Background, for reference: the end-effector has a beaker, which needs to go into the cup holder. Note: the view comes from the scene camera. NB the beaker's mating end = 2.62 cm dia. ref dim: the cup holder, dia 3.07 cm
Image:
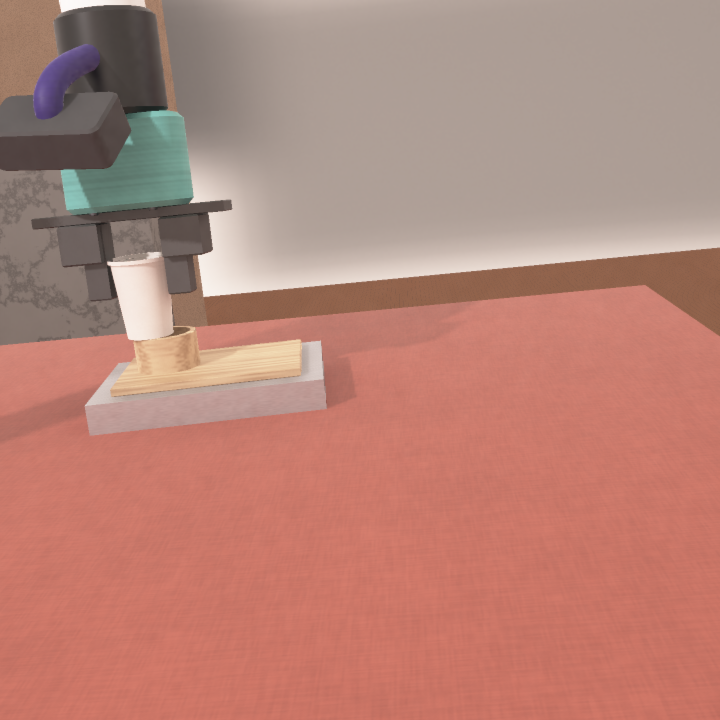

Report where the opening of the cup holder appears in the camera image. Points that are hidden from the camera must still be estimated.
(164, 332)

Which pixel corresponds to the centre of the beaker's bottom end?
(150, 335)

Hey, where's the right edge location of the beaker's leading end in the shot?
(173, 332)

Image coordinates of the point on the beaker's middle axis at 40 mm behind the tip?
(140, 267)

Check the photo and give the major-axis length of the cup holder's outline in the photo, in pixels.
53 px

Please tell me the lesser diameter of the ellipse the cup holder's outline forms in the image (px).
9 px

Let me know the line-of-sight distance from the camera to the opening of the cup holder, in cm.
60.2 cm

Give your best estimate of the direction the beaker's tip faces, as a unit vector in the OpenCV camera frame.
[0.10, 0.97, 0.24]

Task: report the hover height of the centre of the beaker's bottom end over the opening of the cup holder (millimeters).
0.2 mm
